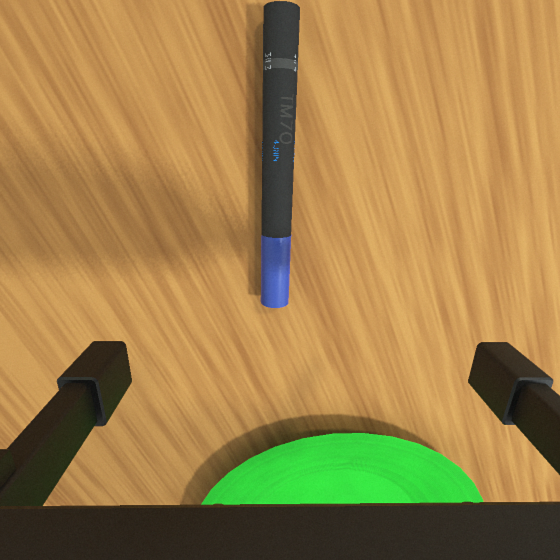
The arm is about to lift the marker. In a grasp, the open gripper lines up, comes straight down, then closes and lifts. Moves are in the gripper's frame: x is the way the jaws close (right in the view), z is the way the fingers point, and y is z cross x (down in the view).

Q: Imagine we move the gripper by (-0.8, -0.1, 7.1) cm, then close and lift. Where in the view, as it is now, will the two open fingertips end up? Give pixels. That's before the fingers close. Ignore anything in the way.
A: (169, 279) and (381, 281)

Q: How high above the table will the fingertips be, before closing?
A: 2.5 cm

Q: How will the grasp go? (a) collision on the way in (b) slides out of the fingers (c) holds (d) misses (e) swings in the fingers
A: d

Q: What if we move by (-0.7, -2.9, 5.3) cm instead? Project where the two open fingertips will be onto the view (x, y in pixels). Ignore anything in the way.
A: (152, 232) and (404, 235)

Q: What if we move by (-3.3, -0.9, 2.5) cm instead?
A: (65, 302) and (355, 304)
